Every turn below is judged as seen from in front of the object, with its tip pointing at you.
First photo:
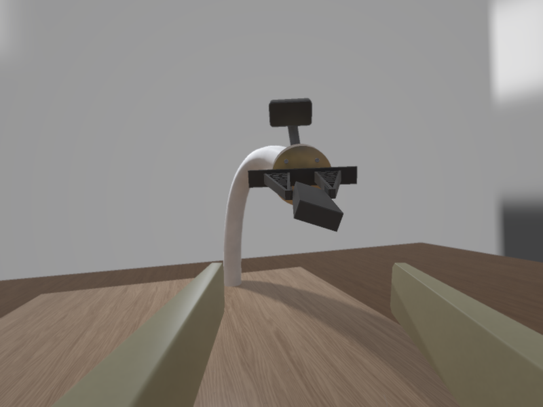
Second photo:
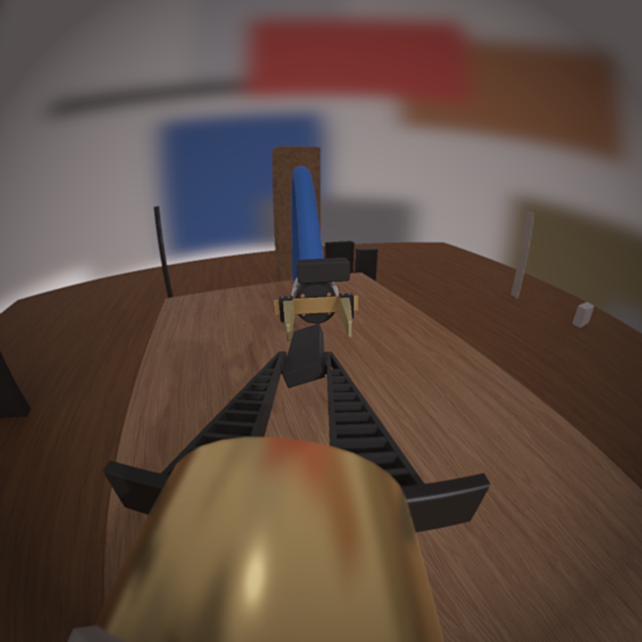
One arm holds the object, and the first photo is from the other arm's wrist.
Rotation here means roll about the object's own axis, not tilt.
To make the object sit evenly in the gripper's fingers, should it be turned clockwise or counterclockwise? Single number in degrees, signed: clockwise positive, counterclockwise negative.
-20
